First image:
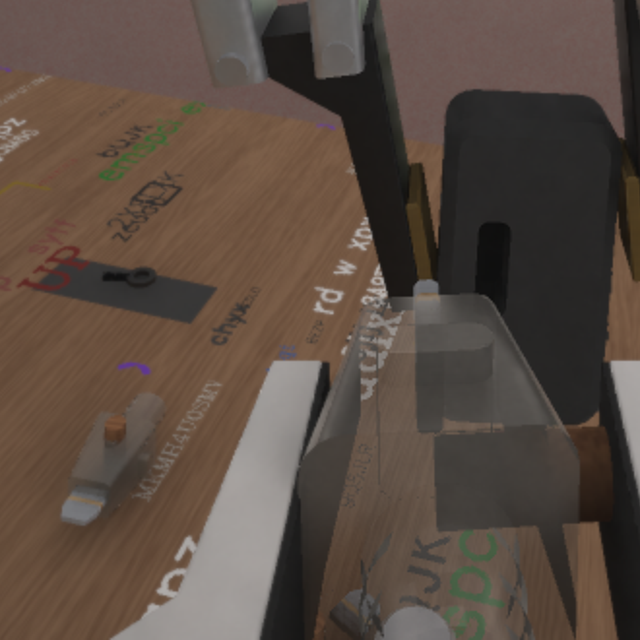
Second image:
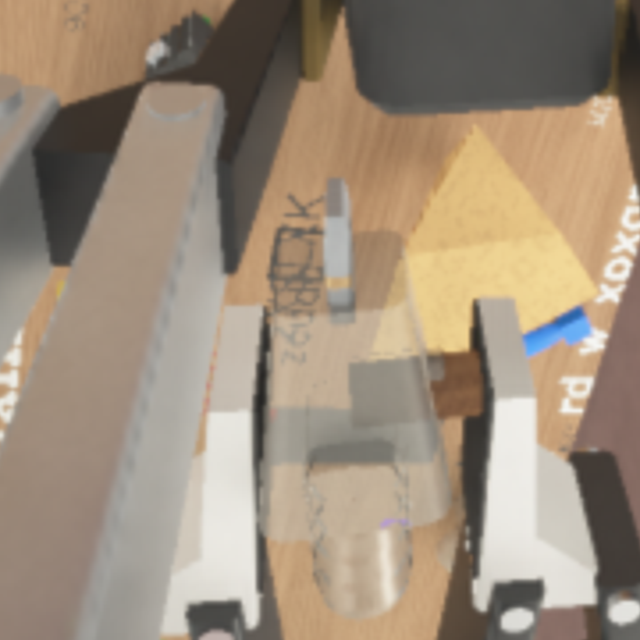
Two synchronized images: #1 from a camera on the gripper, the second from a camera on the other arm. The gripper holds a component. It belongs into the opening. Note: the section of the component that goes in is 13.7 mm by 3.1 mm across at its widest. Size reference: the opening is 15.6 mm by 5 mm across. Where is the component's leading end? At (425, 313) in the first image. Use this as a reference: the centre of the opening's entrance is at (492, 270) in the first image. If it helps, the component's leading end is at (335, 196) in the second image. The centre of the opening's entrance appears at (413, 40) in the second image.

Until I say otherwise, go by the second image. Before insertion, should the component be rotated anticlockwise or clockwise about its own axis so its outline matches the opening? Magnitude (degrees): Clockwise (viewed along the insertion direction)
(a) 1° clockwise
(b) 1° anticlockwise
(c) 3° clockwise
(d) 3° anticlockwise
c
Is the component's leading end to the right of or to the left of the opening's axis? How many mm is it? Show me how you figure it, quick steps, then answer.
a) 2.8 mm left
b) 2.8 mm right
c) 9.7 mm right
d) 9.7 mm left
Tip at (335, 196), opening at (413, 40)
Gap along the axis ≈ 18.8 mm
Pushed straight in, it lands at (333, 54)
Its miss has a component of 80.2 px to the left
Scale that way ≈ 8.31 px/mm
Offset = 80.2 / 8.31 = 9.7 mm
=> d
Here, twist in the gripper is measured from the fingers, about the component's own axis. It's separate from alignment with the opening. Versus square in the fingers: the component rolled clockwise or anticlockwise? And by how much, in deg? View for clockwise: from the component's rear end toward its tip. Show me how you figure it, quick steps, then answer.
Across its tip, its midline runs from (326, 197) to (343, 196)
Square in the fingers, that would run from (326, 197) to (343, 196)
So it's rolled about 0°
=> 0°
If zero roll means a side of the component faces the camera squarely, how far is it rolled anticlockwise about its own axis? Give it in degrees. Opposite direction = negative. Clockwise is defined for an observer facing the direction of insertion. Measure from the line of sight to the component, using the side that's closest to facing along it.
3
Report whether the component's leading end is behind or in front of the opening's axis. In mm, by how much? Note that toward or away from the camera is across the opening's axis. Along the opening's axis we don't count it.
4.5 mm in front
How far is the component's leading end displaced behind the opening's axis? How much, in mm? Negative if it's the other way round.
-4.5
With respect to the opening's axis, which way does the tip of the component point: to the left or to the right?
left
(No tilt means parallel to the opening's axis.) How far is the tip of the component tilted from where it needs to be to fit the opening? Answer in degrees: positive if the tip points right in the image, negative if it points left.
-3°
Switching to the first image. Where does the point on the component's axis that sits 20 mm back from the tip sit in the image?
(432, 416)
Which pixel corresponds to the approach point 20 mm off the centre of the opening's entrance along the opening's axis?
(500, 347)
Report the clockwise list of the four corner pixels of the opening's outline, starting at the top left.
(479, 221), (511, 222), (505, 318), (472, 316)
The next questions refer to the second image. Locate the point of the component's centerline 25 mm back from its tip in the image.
(348, 366)
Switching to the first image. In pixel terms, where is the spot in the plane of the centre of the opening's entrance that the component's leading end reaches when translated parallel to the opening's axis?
(428, 245)
